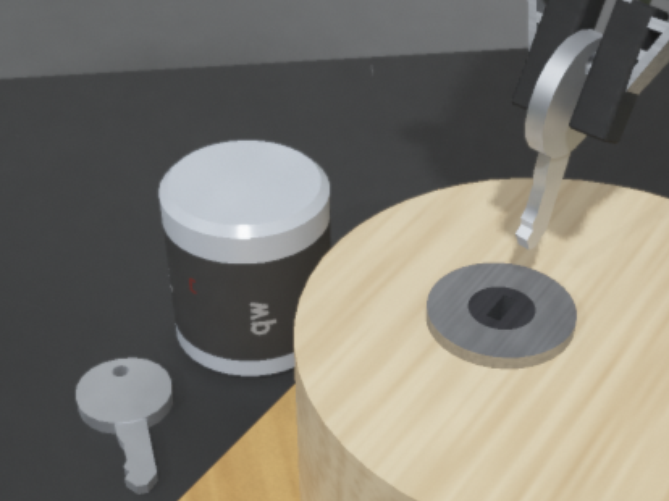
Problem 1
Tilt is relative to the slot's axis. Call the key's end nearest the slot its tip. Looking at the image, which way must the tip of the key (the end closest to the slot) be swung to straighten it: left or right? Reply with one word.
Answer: right

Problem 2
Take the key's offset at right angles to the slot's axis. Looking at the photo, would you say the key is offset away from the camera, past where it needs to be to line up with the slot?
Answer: Yes

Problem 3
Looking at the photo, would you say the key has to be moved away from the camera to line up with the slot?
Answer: No

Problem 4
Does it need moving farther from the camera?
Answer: No.

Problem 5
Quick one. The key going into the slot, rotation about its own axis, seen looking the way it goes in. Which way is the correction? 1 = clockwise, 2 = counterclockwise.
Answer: 2

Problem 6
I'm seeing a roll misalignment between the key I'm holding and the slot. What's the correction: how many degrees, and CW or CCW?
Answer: 9° CCW

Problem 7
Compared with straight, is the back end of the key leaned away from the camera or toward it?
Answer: Away from the camera

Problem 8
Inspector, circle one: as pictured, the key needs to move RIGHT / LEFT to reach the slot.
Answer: Left

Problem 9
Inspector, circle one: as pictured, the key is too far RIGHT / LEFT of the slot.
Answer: Right

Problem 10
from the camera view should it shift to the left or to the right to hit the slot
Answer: to the left
